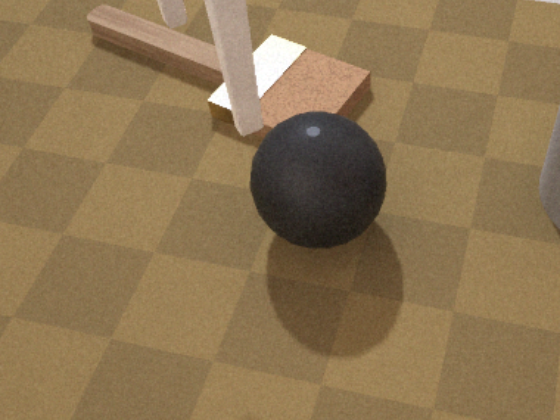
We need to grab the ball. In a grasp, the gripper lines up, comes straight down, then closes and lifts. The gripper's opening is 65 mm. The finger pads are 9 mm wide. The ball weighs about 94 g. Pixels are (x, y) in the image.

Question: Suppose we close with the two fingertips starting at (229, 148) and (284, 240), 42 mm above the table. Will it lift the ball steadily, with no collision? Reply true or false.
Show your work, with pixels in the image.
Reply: Way in: clear.
The fingers overlap it by 9 mm from their tips.
They meet a corner or a slope.
That's too steep for friction to hold.
Answer: false
